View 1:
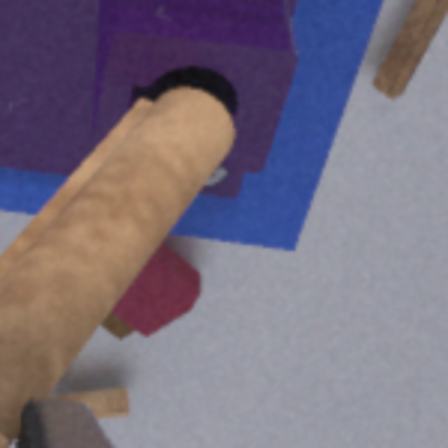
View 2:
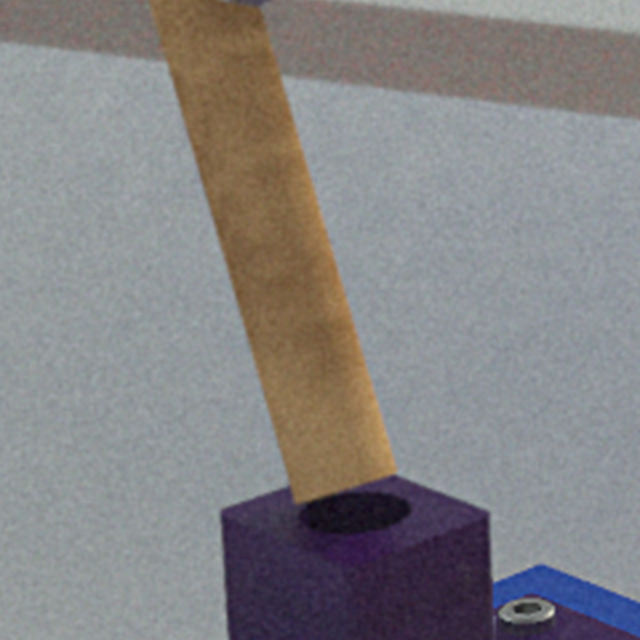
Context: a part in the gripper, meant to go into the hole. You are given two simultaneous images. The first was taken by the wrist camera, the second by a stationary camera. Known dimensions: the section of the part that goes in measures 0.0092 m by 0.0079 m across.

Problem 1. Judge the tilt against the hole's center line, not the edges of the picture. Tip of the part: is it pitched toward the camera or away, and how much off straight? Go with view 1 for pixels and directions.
Away, 7°
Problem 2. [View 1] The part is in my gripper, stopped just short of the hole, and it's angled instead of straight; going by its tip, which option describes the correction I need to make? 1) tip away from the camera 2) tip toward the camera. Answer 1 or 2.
2
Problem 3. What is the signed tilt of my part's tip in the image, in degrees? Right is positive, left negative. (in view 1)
23°
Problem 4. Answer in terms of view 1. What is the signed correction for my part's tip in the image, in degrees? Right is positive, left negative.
-23°
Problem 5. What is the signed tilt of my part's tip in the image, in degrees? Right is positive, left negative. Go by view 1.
23°
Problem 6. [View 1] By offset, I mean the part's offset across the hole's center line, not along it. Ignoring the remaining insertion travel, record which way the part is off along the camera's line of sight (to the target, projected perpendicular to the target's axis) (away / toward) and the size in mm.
Away, 0.9 mm
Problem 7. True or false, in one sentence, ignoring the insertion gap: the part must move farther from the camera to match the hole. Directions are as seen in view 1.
False, it must not move farther from the camera.
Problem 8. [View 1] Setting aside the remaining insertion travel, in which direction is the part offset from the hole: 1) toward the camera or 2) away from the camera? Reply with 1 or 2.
2
